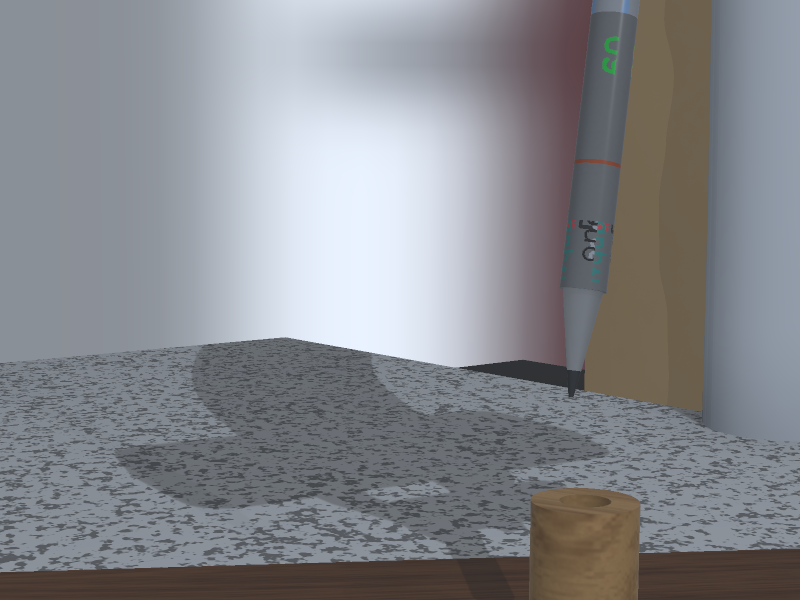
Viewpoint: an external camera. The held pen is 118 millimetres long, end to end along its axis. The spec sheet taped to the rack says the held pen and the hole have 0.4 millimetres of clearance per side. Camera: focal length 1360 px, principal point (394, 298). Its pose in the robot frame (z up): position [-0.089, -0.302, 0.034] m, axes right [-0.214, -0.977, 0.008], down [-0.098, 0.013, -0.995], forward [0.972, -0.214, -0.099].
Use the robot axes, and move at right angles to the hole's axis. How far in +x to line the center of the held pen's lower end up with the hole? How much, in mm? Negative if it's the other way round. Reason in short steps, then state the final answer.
Move right ≈ 3.0 mm, along [-0.35, -0.94, 0.00]
Move away from the camera ≈ -4.0 mm, along [0.94, -0.35, 0.00]
x: 3.0 × -0.35 + -4.0 × 0.94 = -4.8 mm
So: -4.8
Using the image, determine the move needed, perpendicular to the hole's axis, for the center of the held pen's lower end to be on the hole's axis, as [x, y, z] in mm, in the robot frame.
[-4.8, -1.4, 0.0]
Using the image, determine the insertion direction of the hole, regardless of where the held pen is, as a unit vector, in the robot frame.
[0.00, 0.00, -1.00]
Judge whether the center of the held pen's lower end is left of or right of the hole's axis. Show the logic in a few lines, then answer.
Lower end at (570, 397), hole at (585, 500)
Gap along the axis ≈ 18.3 mm
Pushed straight in, it lands at (568, 494)
Its miss has a component of 16.6 px left
Scale that way ≈ 5.5 px/mm
Offset = 16.6 / 5.5 = 3.0 mm
So: left
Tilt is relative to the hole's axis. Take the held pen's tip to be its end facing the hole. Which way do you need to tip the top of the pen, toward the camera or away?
toward
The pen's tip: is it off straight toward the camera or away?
Toward, by 10°.
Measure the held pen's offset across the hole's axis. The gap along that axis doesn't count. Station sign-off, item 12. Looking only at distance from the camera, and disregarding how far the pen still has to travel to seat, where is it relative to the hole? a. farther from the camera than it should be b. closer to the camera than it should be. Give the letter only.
a
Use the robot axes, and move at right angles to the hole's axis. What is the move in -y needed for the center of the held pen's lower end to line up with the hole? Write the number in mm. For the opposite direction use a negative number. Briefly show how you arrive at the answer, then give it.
Move right ≈ 3.0 mm, along [-0.35, -0.94, 0.00]
Move away from the camera ≈ -4.0 mm, along [0.94, -0.35, 0.00]
y: 3.0 × -0.94 + -4.0 × -0.35 = -1.4 mm
So: 1.4
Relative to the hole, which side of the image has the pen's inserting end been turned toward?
Left
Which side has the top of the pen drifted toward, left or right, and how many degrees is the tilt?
Right, 5°
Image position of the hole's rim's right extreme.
(611, 501)
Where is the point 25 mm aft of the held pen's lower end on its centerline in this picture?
(586, 263)
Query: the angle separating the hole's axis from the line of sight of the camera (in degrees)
76
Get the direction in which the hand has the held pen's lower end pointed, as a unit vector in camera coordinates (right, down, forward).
[-0.12, 0.99, -0.06]
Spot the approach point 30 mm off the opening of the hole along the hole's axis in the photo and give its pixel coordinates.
(588, 337)
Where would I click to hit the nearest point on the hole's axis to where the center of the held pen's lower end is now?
(587, 401)
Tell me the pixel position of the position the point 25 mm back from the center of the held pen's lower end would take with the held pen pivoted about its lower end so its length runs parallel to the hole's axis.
(573, 261)
